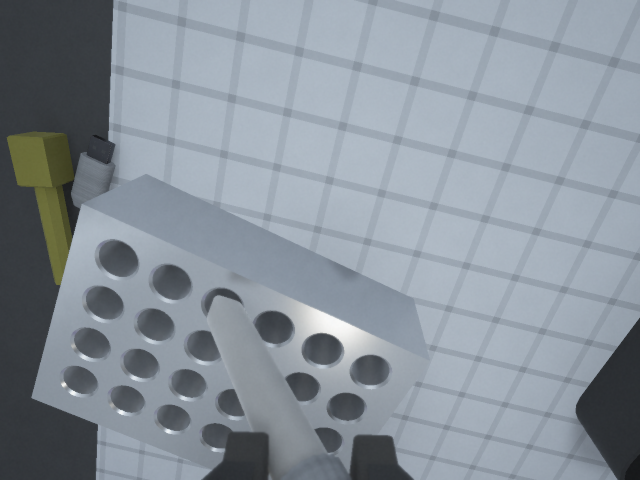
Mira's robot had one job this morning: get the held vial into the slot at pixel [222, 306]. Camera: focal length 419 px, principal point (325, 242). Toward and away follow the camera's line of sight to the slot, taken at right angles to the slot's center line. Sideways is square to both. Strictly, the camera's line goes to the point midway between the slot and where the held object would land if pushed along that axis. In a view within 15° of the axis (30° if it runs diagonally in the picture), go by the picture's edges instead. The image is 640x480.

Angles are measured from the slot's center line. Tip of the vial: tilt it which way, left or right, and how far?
27° to the right

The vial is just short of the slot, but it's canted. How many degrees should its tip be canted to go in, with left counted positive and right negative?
-27°

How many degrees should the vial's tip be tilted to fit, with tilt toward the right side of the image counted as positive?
27°

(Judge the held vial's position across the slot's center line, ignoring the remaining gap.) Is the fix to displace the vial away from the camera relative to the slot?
Yes
